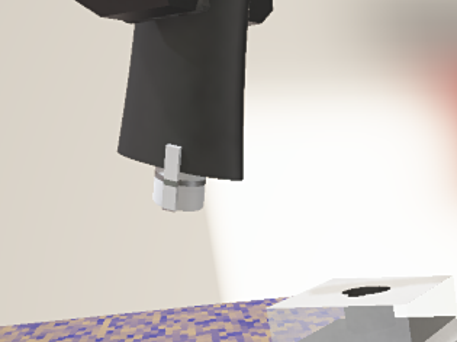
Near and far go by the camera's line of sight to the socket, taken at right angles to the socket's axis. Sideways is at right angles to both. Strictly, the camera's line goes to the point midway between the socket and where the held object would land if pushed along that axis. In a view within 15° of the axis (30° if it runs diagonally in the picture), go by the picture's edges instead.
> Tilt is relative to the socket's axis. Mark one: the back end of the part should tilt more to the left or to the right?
left
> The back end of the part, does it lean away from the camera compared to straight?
No
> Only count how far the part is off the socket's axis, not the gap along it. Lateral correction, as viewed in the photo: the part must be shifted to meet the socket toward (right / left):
Right
